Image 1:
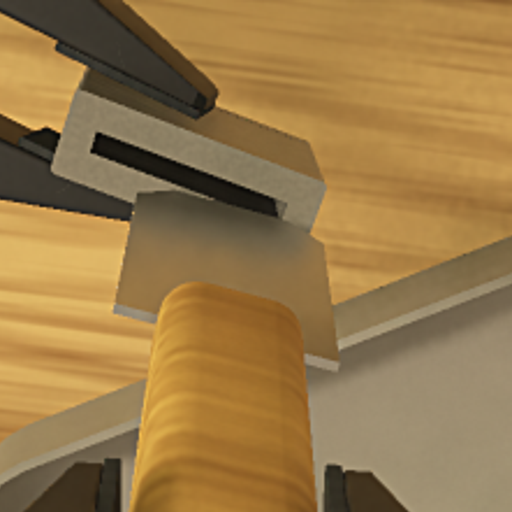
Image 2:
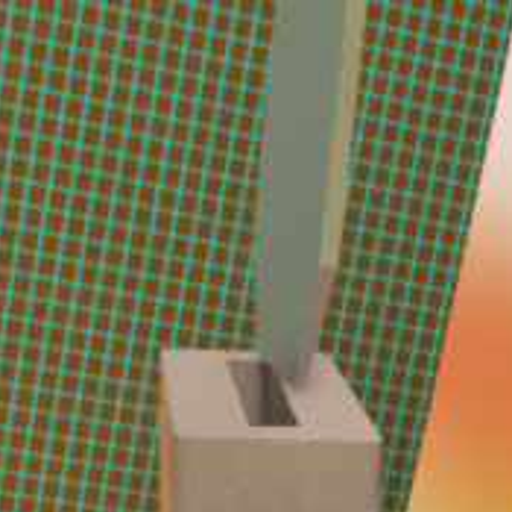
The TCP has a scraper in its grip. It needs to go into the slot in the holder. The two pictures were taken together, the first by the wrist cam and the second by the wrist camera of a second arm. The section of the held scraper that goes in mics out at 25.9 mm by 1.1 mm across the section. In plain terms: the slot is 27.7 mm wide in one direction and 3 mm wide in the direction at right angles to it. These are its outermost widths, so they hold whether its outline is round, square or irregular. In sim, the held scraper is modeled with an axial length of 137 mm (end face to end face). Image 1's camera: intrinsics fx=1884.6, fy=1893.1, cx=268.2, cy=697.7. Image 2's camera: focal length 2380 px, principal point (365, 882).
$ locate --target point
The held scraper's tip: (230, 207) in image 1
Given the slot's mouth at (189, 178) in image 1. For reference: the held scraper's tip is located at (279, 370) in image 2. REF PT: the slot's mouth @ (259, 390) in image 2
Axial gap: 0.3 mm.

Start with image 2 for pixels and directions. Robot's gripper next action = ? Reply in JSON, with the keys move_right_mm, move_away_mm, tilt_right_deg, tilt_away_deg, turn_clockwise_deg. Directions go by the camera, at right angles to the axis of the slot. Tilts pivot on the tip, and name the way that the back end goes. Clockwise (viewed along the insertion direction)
{"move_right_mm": -1.2, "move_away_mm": -6.6, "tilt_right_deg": -5, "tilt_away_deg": 0, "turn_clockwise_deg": 5}
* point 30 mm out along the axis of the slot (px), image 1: (189, 217)
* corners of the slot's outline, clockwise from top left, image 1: (96, 131), (287, 203), (280, 224), (89, 152)
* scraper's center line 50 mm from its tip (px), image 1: (227, 318)
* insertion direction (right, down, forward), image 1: [-0.04, -0.41, 0.91]
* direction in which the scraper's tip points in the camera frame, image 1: [-0.01, -0.48, 0.88]
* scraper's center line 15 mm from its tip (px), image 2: (304, 131)
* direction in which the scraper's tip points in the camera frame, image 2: [-0.12, 0.94, 0.33]
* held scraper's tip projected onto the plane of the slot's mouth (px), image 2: (279, 375)
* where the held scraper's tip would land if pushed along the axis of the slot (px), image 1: (230, 206)
